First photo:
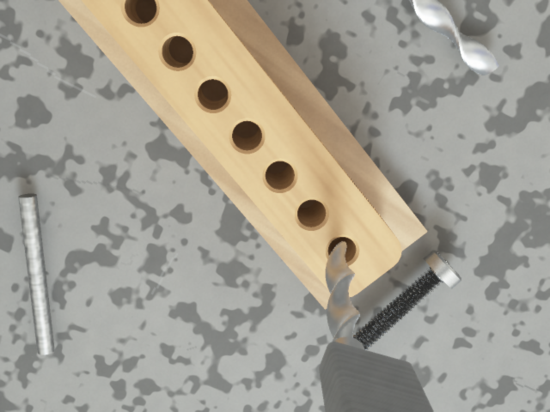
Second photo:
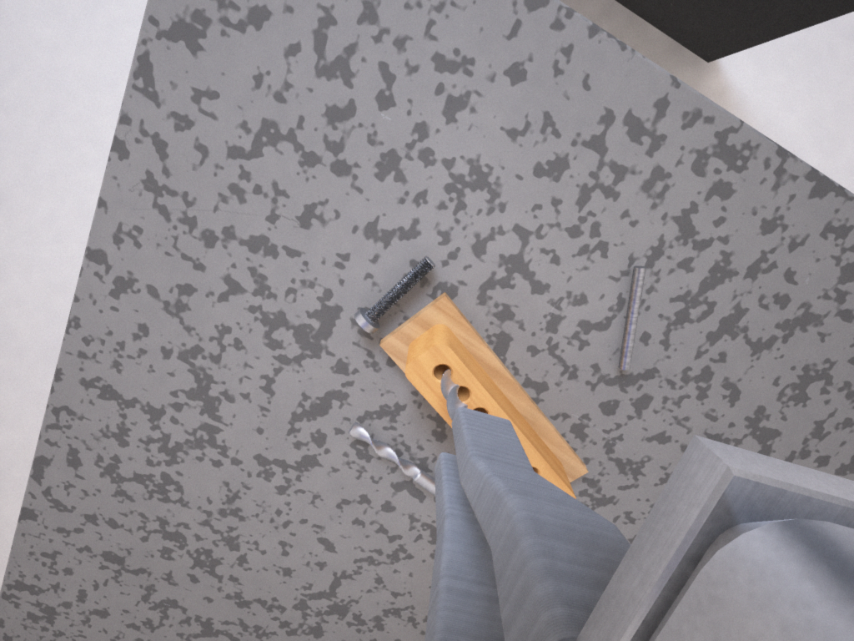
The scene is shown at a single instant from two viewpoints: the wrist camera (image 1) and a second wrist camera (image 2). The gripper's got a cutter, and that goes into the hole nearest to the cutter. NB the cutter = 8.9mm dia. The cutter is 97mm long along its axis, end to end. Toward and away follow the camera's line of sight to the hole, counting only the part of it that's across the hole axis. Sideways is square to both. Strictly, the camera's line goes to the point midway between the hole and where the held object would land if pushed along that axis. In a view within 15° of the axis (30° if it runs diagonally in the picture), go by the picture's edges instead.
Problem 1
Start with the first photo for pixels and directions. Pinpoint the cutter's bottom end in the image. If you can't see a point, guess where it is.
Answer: [338, 253]

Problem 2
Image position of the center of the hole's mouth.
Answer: [342, 251]

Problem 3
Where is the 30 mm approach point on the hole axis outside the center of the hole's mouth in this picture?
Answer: [359, 286]

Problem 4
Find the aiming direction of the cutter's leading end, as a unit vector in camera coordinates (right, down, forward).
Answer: [0.04, -0.38, 0.92]

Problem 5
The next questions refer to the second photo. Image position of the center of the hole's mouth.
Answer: [442, 373]

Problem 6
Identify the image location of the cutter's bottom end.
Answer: [446, 376]

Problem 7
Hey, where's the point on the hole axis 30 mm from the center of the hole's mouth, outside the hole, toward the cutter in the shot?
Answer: [443, 404]

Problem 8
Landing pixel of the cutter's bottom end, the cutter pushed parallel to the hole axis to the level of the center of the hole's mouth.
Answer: [446, 374]

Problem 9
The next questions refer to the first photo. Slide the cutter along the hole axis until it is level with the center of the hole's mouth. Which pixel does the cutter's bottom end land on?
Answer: [337, 249]

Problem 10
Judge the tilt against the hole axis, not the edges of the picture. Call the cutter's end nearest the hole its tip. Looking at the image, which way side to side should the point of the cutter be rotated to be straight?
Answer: Left

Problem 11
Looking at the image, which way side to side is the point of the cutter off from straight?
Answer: Right

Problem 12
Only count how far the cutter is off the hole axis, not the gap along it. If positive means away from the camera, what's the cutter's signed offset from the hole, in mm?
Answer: -1.2 mm

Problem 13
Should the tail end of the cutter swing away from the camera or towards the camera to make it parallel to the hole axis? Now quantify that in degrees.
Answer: 4° towards

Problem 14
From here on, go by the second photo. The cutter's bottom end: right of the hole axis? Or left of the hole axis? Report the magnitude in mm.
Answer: 1.7 mm right
